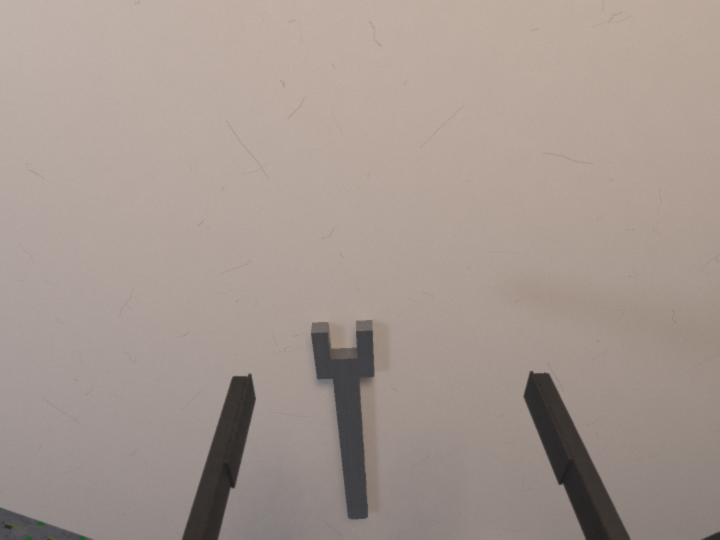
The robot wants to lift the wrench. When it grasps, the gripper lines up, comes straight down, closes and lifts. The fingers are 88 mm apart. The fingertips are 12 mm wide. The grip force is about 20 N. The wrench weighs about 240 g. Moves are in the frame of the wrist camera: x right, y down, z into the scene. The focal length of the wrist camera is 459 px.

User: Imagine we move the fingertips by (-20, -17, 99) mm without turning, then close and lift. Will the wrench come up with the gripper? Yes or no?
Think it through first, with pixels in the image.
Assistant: Open fingertips: (258, 309) and (422, 307)
Their height above the table: 7 mm
Way in: clear.
Between the pads: nothing. They close 8 mm to the side of it.
Answer: No
